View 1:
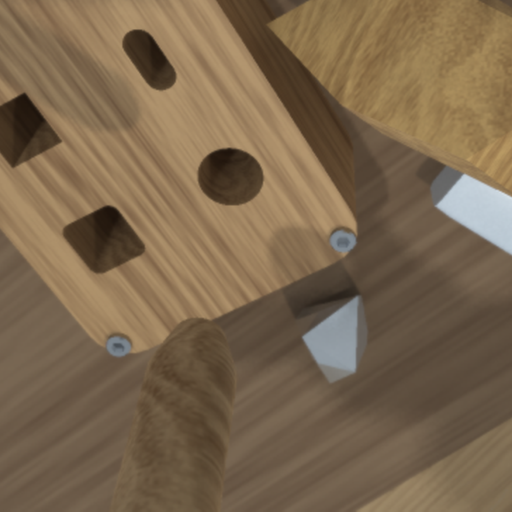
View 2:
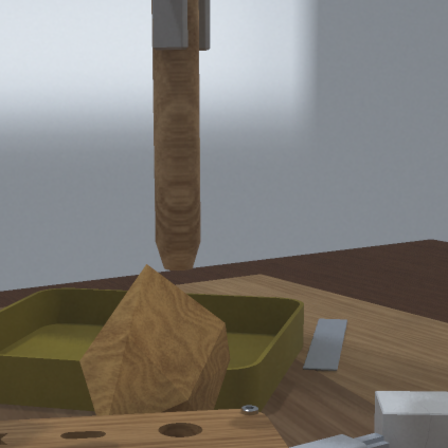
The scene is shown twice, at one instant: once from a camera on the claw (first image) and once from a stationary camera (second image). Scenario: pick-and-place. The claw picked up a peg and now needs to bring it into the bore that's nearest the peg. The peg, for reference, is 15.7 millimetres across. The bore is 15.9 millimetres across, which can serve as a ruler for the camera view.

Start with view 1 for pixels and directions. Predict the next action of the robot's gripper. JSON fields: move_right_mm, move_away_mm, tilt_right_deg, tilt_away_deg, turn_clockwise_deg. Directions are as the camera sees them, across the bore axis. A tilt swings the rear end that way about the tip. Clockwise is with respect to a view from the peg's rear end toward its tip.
{"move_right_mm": 0.0, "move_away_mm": -0.1, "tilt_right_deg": 0, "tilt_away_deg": 0, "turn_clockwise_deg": 0}
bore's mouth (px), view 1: [230, 177]
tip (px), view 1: [198, 339]
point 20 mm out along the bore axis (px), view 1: [221, 222]
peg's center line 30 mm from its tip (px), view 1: [173, 469]
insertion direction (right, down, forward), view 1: [0.00, -0.41, 0.91]
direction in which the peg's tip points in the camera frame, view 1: [0.00, -0.42, 0.91]
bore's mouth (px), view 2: [180, 429]
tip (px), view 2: [178, 268]
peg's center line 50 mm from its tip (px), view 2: [176, 122]
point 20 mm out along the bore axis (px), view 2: [179, 375]
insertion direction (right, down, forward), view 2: [0.02, 0.98, 0.18]
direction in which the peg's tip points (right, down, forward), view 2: [0.02, 0.98, 0.18]
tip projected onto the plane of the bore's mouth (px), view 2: [180, 429]
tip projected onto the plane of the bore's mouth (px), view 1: [230, 177]
